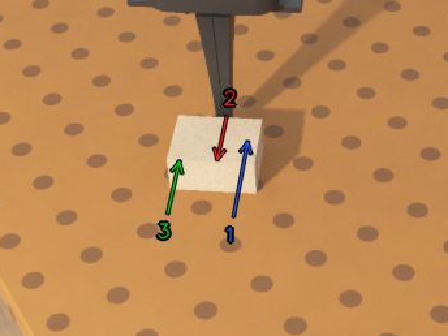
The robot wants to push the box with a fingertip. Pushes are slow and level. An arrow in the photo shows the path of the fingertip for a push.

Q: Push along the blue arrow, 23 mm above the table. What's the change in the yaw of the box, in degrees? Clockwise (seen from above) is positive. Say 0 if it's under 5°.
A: -39
